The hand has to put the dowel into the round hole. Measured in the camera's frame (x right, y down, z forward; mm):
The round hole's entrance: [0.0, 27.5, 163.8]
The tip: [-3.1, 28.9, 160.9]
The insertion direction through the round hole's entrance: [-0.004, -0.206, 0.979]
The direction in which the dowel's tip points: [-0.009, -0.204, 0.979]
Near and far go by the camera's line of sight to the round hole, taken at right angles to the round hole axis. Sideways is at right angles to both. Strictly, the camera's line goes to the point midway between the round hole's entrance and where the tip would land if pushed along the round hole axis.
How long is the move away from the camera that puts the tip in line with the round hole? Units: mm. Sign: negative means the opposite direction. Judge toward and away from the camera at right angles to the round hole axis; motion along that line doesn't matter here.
-0.8

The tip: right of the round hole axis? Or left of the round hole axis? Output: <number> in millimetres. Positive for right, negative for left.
-3.1

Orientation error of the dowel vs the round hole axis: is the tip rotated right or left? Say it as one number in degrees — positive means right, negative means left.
0
